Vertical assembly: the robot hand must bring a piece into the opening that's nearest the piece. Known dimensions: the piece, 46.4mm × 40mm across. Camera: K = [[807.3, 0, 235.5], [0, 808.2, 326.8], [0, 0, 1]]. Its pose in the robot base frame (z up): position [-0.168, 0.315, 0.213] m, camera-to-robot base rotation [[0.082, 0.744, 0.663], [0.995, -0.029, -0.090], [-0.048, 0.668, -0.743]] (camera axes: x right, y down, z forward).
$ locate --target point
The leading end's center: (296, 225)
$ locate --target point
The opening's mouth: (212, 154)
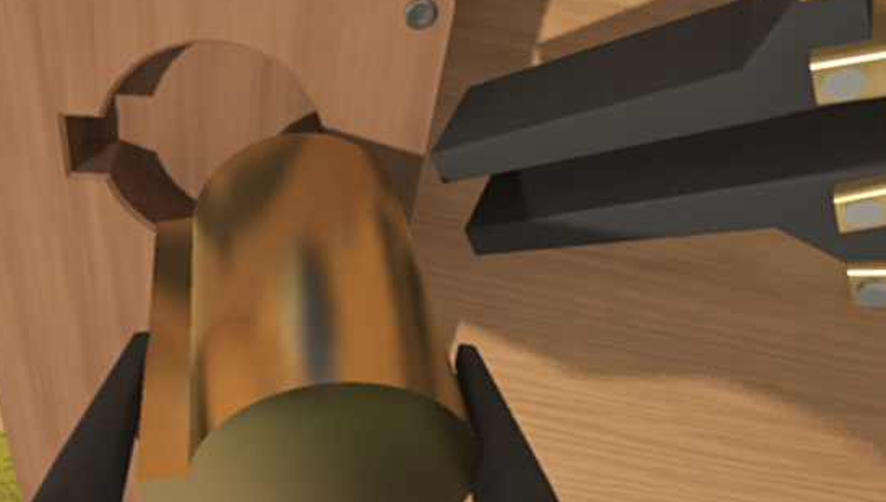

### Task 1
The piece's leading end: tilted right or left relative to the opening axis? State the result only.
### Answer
left
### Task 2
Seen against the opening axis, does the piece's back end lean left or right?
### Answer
right
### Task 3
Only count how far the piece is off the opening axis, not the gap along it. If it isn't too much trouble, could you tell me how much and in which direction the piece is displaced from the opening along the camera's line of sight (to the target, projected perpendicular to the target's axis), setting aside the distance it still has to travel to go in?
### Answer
12.8 mm away from the camera
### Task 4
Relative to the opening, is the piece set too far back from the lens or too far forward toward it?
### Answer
Too far back from the lens, 12.8 mm.
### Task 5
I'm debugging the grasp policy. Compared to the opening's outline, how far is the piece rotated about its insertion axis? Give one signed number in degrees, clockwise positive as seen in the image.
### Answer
-10°
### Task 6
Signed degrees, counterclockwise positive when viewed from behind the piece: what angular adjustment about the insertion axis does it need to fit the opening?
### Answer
-10
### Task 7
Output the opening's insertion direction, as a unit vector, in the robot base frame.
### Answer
[0.00, 0.00, -1.00]
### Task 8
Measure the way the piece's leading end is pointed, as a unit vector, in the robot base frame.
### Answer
[-0.01, -0.07, -1.00]
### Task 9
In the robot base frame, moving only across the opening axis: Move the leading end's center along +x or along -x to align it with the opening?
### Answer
-x
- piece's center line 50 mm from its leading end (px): (324, 423)
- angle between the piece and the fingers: 6°
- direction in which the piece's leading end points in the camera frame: [-0.03, -0.67, 0.74]
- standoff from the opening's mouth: 3.2 mm
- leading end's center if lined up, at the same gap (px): (211, 163)
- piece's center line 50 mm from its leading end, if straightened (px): (298, 421)
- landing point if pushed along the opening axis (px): (296, 216)
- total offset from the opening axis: 20.9 mm
